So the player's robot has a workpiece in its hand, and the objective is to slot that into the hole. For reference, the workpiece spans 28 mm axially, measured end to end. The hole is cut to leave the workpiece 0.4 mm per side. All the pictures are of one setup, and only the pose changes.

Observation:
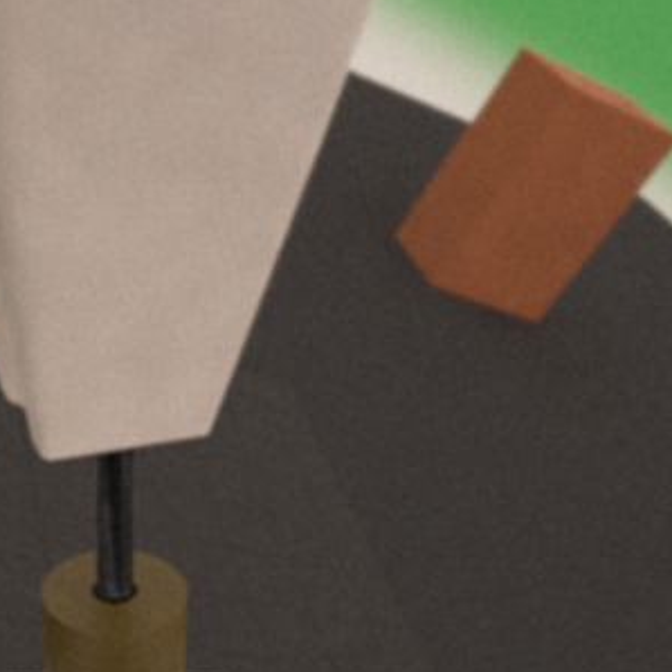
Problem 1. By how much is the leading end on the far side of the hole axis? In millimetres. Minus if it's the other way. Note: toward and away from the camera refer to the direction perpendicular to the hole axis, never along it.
0
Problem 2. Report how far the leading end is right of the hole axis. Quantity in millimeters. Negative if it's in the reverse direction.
0
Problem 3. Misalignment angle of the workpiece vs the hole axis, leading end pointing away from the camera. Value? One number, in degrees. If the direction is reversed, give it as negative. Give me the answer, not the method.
0
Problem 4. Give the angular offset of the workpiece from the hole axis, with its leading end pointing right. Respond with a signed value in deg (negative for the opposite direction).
0
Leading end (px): (114, 588)
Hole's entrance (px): (114, 590)
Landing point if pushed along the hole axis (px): (114, 590)
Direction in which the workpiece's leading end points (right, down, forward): [0.00, 0.89, 0.45]
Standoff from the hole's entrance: 0 mm

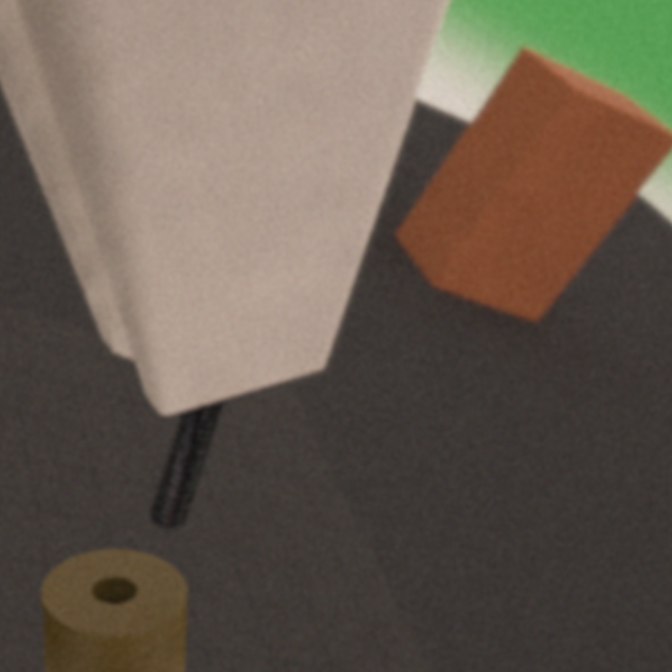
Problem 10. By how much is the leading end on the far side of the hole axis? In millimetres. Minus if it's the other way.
4
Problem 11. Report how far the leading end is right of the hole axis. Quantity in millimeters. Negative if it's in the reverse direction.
5
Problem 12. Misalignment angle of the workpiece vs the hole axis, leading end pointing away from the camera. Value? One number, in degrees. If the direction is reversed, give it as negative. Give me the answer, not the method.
7
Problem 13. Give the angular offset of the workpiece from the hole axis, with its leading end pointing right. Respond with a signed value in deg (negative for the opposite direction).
-13
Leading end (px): (166, 519)
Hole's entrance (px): (114, 590)
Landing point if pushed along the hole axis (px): (165, 569)
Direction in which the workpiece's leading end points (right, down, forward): [-0.22, 0.81, 0.55]
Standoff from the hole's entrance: 6 mm

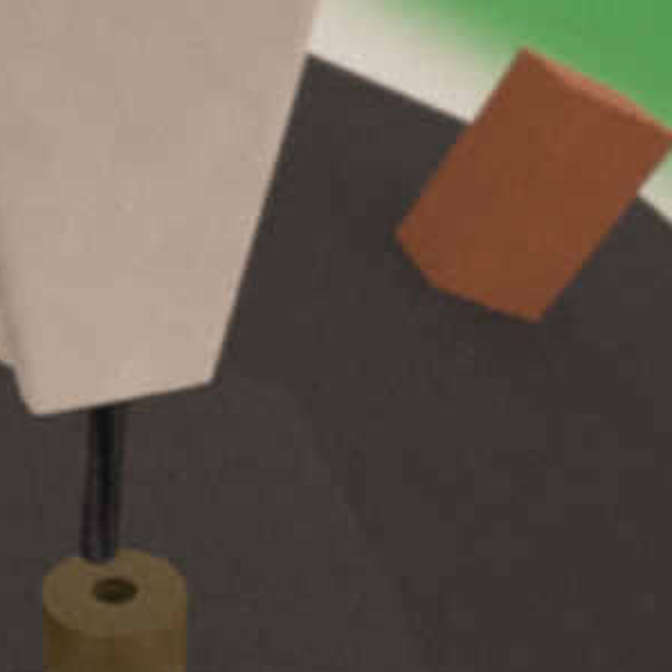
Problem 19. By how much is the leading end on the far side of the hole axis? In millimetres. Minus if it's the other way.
-3
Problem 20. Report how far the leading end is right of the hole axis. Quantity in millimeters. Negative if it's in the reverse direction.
-2
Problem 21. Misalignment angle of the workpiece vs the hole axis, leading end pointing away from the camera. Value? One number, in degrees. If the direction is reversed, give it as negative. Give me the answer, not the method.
1
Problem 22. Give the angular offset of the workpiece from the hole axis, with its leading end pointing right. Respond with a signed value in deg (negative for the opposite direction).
-3
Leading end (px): (98, 554)
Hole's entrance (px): (114, 590)
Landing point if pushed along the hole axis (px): (98, 607)
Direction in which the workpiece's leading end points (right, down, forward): [-0.06, 0.88, 0.47]
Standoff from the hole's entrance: 6 mm

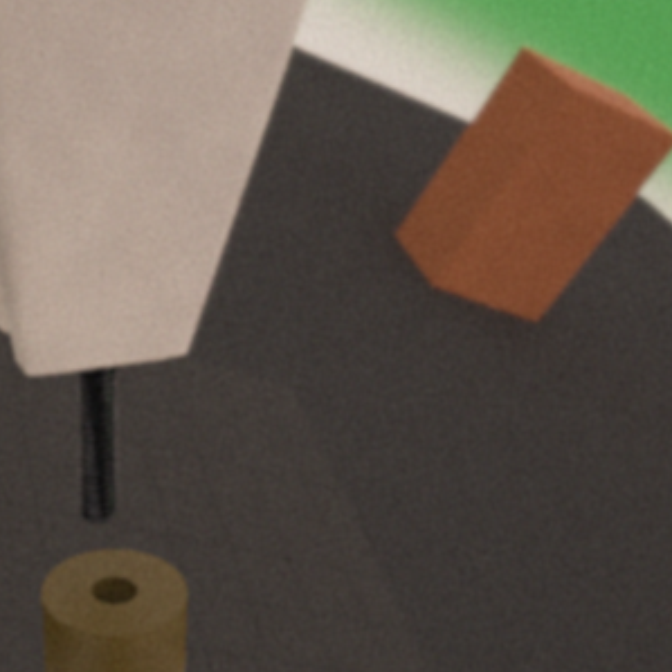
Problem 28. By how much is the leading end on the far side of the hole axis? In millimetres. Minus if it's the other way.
6
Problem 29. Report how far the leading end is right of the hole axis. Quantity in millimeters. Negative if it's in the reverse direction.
-2
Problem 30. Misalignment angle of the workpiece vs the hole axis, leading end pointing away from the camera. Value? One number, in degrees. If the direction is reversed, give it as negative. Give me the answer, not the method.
0
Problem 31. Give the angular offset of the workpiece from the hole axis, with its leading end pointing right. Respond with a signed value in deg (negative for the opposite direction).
0
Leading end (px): (97, 514)
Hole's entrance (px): (114, 590)
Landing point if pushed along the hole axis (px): (98, 555)
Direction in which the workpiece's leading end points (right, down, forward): [0.00, 0.89, 0.45]
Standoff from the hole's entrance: 5 mm

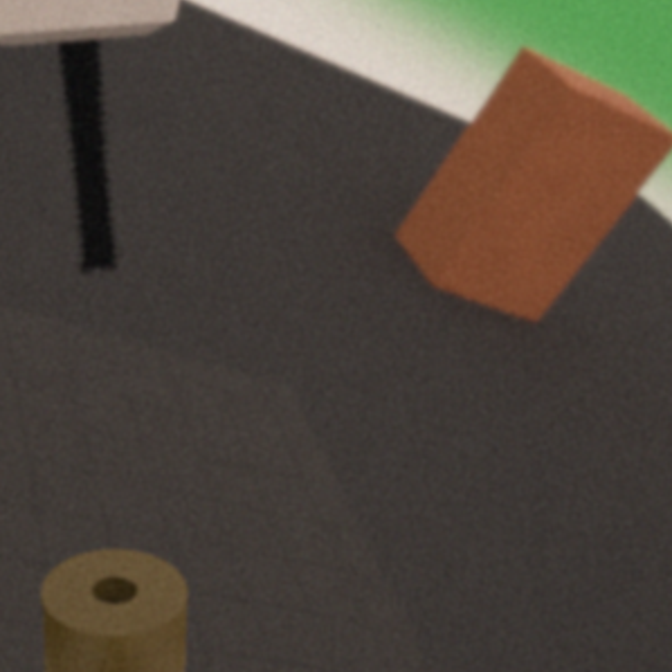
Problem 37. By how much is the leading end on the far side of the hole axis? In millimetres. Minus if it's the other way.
-1
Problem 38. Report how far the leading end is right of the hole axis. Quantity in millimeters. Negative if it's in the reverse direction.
-1
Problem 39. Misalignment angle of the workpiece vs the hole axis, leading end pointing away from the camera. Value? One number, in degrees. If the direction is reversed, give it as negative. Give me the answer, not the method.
-14
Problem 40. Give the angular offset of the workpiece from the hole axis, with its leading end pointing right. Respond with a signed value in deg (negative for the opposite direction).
5
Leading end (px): (99, 271)
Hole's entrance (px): (114, 590)
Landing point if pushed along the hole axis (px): (101, 595)
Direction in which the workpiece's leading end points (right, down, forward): [0.09, 0.97, 0.22]
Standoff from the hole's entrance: 35 mm

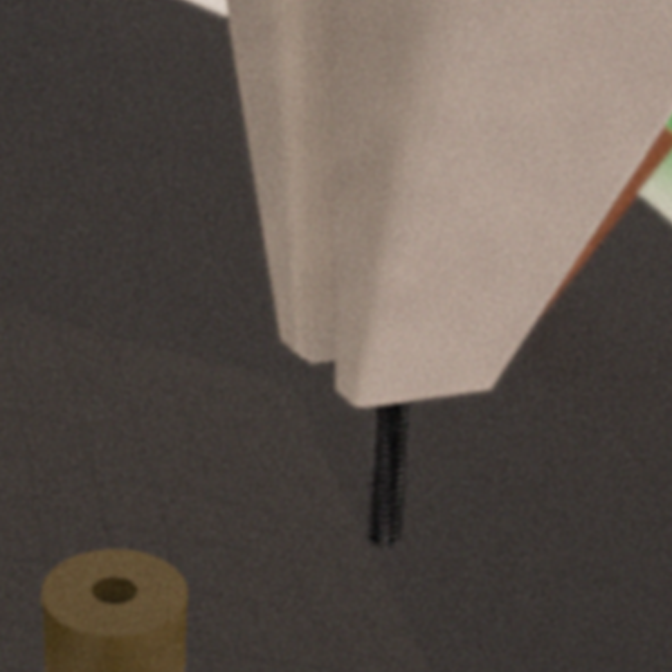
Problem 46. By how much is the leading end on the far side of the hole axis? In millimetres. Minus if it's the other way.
14
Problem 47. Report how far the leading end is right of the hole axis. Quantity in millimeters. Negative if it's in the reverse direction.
28
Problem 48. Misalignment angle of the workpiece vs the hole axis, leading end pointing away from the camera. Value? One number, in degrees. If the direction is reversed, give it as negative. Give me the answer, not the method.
-2
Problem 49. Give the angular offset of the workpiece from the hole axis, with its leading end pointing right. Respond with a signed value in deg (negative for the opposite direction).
3
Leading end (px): (383, 539)
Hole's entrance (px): (114, 590)
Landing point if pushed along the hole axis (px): (383, 541)
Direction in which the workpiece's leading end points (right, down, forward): [0.04, 0.91, 0.41]
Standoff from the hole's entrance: 0 mm

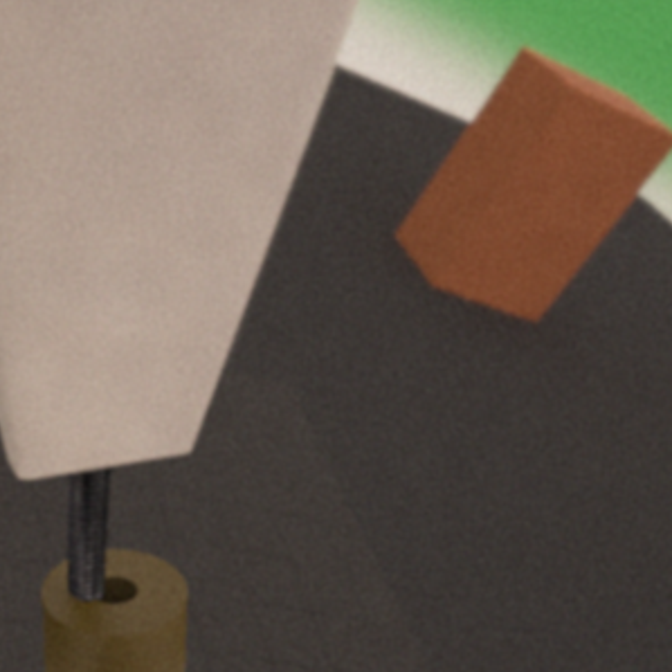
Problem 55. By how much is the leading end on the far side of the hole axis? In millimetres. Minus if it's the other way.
0
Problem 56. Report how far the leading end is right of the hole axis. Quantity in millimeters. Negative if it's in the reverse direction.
-3
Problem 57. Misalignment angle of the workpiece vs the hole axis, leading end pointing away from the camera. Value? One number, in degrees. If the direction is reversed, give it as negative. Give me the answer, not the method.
7
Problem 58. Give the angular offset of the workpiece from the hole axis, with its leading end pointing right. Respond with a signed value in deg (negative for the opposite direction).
-2
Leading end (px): (85, 589)
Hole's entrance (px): (114, 590)
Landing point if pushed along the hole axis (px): (85, 592)
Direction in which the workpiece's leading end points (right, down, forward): [-0.05, 0.83, 0.56]
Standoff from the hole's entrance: 0 mm

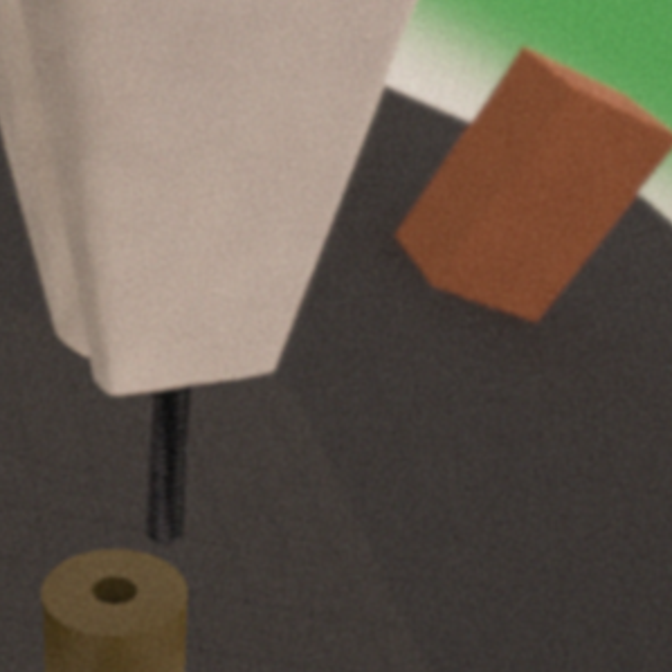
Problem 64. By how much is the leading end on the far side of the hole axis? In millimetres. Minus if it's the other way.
2
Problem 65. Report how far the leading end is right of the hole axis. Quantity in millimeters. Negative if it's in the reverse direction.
5
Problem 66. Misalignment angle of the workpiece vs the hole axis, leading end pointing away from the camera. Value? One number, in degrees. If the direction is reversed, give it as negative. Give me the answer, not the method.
2
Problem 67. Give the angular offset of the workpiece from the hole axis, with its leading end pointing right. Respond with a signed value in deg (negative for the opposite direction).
-1
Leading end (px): (164, 534)
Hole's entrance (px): (114, 590)
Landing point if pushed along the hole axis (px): (163, 582)
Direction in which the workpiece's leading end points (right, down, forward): [-0.01, 0.87, 0.49]
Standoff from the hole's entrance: 6 mm
